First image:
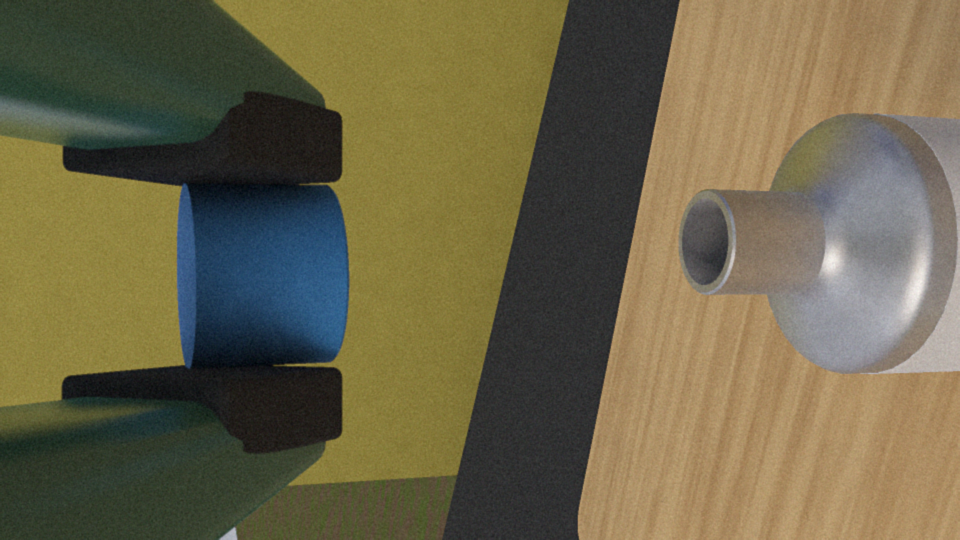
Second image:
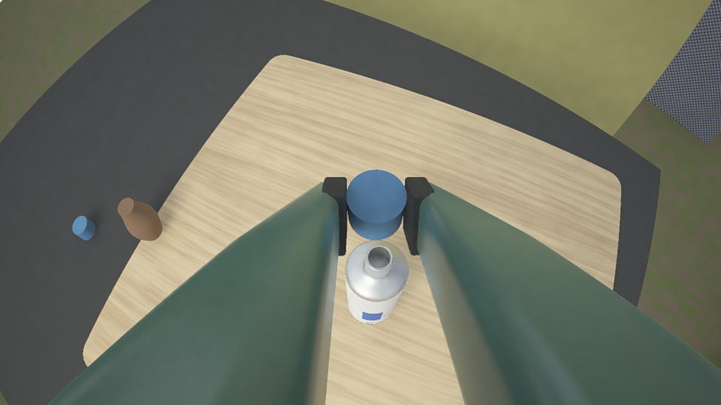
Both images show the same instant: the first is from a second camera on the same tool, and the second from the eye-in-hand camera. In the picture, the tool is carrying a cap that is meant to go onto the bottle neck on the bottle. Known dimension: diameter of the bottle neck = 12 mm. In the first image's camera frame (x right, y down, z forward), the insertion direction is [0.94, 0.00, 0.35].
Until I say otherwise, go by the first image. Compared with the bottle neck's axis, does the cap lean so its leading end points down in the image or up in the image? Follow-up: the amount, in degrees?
up, 1.2 degrees
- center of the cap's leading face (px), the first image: (328, 273)
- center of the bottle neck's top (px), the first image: (704, 241)
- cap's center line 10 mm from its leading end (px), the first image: (227, 275)
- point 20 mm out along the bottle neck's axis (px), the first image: (542, 239)
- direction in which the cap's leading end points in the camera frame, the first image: [0.94, -0.02, 0.35]
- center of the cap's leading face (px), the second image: (375, 215)
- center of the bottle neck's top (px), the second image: (379, 257)
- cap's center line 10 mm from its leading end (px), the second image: (376, 201)
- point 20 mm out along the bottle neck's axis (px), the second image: (382, 241)
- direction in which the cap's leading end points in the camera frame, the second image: [0.02, 0.45, 0.89]
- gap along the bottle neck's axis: 43.1 mm
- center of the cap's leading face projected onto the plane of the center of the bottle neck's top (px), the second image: (370, 256)
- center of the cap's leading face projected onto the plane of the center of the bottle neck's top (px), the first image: (702, 275)
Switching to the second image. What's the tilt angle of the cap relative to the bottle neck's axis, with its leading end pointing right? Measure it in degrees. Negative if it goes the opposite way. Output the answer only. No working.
1.2
